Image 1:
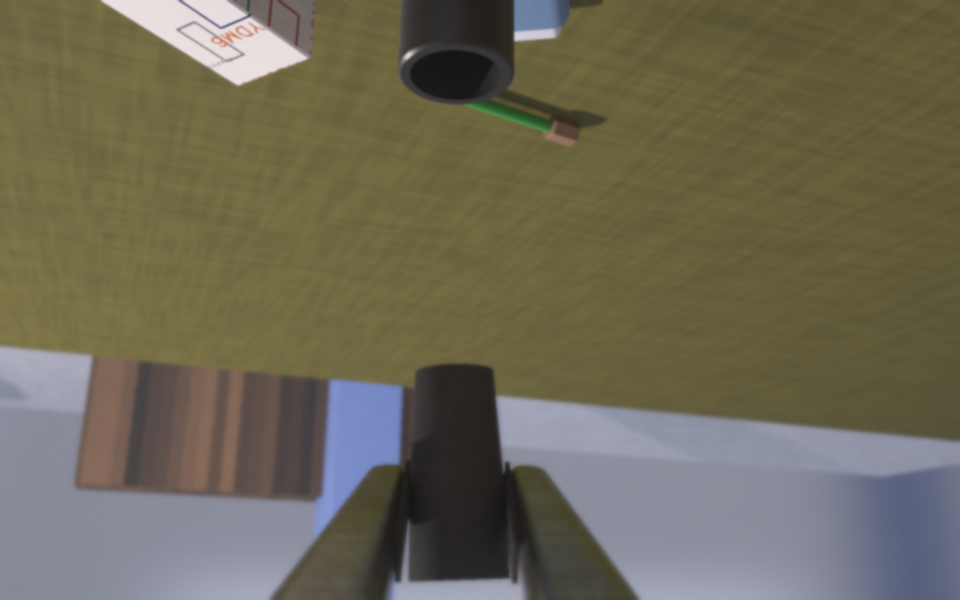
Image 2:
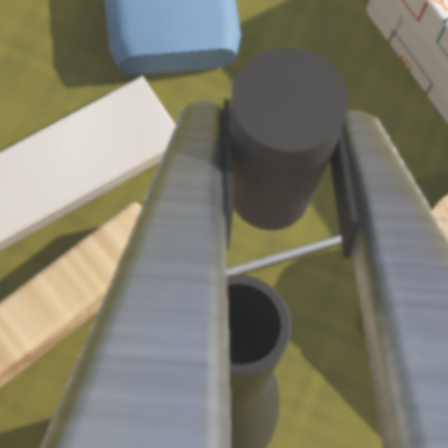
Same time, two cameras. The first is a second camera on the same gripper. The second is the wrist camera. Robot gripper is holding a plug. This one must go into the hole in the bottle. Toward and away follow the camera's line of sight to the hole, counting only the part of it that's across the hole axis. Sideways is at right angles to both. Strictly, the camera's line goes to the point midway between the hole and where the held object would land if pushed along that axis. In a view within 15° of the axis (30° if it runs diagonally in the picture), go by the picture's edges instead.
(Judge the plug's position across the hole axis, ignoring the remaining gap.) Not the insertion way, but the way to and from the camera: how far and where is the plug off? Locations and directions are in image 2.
6.0 mm too far from the camera
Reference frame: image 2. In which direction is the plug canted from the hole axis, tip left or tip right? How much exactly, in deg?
right, 3 degrees
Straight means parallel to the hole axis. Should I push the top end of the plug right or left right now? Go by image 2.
Right
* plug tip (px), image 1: [454, 371]
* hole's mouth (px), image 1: [456, 76]
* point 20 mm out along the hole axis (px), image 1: [453, 209]
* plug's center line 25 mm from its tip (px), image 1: [459, 570]
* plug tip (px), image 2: [269, 192]
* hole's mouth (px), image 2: [240, 323]
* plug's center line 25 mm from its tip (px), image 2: [288, 103]
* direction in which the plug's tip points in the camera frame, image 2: [0.01, 0.46, 0.89]
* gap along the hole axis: 4.03 cm
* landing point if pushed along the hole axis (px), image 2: [237, 282]
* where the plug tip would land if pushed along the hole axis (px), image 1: [460, 100]
